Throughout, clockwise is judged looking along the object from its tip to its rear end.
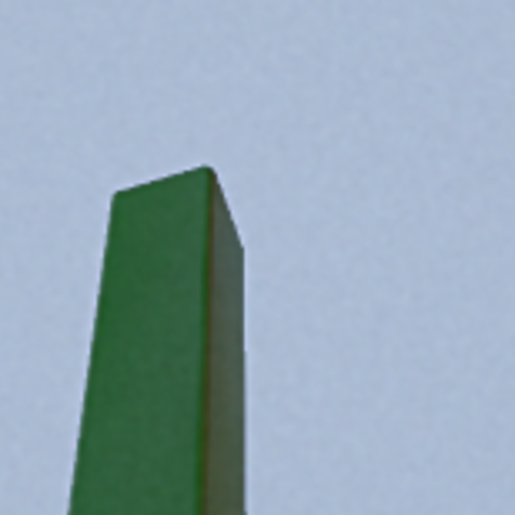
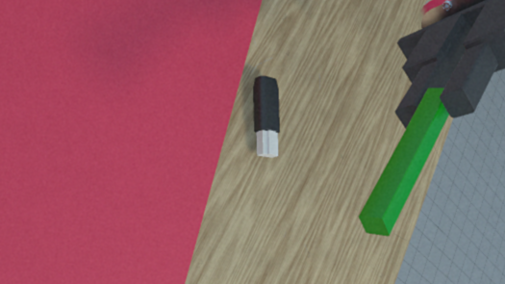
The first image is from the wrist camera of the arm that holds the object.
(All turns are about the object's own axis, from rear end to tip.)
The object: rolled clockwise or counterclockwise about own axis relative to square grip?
Clockwise
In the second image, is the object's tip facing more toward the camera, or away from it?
Toward
